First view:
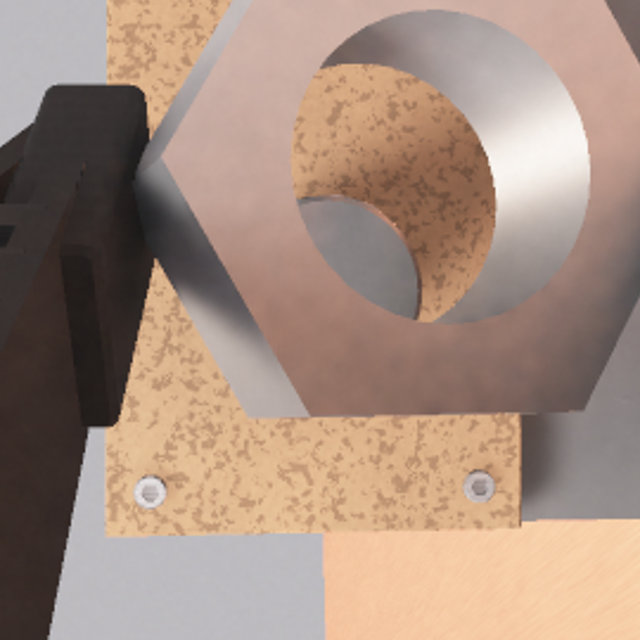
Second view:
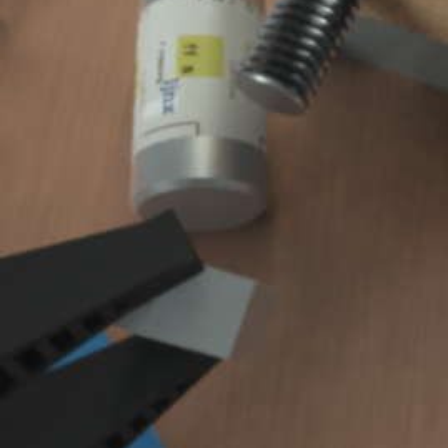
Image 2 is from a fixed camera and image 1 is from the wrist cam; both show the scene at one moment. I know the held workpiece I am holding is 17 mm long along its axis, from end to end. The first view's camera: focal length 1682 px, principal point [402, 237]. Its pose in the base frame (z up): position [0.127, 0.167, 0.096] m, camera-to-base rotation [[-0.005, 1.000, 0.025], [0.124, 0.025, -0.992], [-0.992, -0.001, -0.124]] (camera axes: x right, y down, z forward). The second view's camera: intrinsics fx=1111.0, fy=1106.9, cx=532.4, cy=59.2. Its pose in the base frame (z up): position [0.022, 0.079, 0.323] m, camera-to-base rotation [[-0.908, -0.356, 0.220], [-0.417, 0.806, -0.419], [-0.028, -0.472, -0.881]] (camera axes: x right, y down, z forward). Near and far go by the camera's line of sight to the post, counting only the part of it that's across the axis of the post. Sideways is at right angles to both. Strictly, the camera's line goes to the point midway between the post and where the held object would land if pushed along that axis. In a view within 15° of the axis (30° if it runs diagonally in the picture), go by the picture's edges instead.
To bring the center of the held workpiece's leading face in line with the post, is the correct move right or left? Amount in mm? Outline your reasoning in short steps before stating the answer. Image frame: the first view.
Leading end at [367, 199], post at [327, 291]
Gap along the axis ≈ 43.2 mm
Pushed straight on, it lands at [322, 224]
Its miss has a component of 5.1 px left
Scale that way ≈ 10.01 px/mm
Offset = 5.1 / 10.01 = 0.5 mm
So: right, 0.5 mm
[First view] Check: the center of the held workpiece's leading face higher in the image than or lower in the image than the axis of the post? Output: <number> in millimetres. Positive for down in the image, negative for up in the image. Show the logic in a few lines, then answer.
Leading end at [367, 199], post at [327, 291]
Gap along the axis ≈ 43.2 mm
Pushed straight on, it lands at [322, 224]
Its miss has a component of 66.5 px up in the image
Scale that way ≈ 10.03 px/mm
Offset = 66.5 / 10.03 = 6.6 mm
So: -6.6
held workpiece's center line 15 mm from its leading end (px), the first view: [434, 169]
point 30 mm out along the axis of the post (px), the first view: [356, 289]
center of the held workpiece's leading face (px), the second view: [204, 266]
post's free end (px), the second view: [267, 96]
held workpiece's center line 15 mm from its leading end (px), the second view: [180, 331]
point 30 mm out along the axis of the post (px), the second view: [207, 205]
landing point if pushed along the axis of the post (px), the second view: [291, 104]
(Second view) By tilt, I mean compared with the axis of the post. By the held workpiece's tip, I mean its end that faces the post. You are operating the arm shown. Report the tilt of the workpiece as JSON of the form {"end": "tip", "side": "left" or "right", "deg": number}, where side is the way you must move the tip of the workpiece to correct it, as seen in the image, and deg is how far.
{"end": "tip", "side": "right", "deg": 9}
